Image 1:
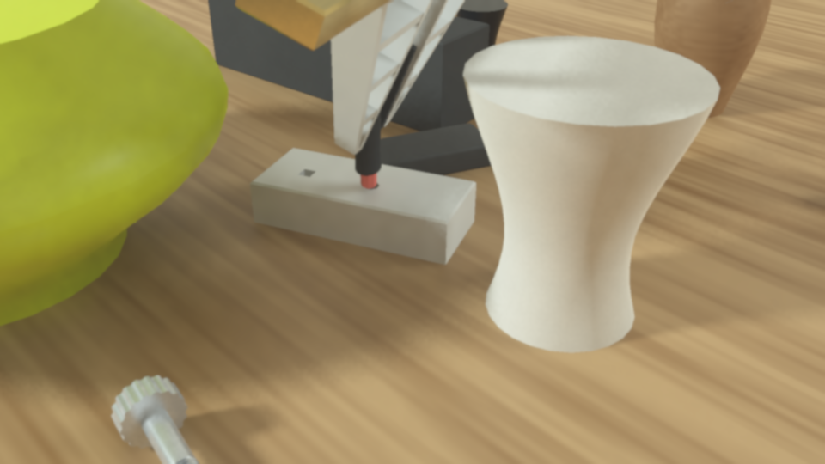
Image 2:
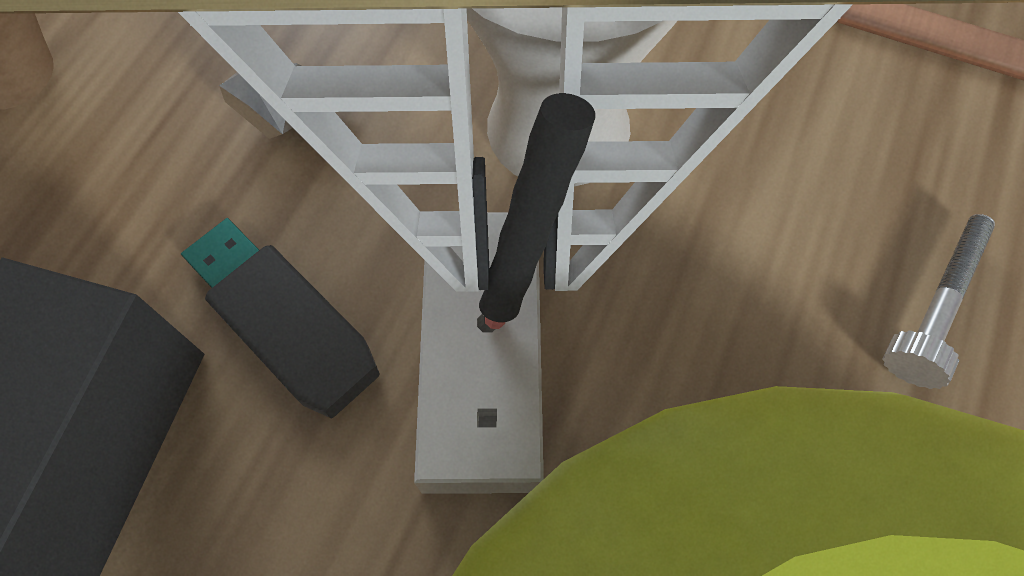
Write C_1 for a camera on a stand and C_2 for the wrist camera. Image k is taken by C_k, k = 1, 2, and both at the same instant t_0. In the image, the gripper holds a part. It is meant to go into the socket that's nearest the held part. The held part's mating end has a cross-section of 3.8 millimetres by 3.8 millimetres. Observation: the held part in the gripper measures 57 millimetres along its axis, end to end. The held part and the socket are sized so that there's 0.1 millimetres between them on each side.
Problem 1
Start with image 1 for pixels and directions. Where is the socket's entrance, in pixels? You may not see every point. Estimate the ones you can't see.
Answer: (370, 185)
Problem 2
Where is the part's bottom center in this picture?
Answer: (368, 184)
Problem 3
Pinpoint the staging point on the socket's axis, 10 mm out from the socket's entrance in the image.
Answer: (370, 149)
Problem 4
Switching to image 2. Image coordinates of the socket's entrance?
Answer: (487, 322)
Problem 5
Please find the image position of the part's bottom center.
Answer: (494, 320)
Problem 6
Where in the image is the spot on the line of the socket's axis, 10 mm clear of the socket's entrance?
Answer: (485, 301)
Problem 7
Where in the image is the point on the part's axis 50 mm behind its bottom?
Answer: (554, 149)
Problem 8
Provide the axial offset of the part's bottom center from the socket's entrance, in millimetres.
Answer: 1.1 mm
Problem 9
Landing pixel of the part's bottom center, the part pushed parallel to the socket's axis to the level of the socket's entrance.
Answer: (494, 322)
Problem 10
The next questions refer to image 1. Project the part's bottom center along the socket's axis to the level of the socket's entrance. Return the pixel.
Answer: (368, 187)
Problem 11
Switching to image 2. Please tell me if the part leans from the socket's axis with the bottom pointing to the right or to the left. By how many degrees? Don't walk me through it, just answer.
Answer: left, 11.1°
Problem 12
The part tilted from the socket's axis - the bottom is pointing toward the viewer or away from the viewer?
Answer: toward
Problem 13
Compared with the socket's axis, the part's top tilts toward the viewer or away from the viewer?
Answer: away
